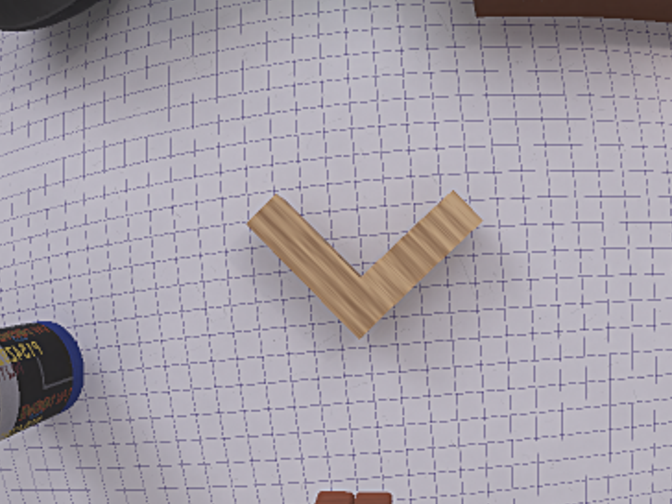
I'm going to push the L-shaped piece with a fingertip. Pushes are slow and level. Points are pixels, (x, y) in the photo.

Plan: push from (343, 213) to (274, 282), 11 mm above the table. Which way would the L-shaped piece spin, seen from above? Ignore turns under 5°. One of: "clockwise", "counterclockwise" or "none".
counterclockwise
